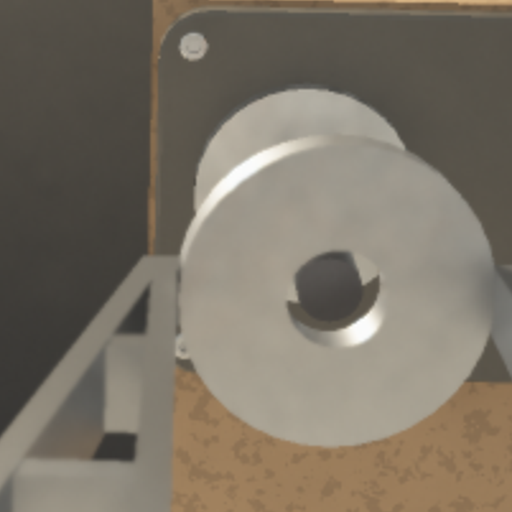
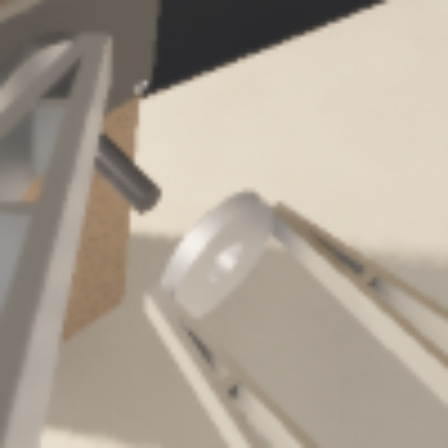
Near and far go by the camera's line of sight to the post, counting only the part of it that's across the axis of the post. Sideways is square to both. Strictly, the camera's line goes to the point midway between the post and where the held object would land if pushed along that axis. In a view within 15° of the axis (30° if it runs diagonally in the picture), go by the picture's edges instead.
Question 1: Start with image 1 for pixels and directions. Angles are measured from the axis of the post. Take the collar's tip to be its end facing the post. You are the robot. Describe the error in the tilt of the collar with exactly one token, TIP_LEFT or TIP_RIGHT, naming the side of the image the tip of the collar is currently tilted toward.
TIP_LEFT

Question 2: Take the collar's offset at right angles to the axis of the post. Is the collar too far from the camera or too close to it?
Too close to the camera, by 9 mm.

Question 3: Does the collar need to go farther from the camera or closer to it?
Farther from the camera, by 9 mm.

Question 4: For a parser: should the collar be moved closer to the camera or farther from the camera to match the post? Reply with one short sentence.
It should be moved farther from the camera.
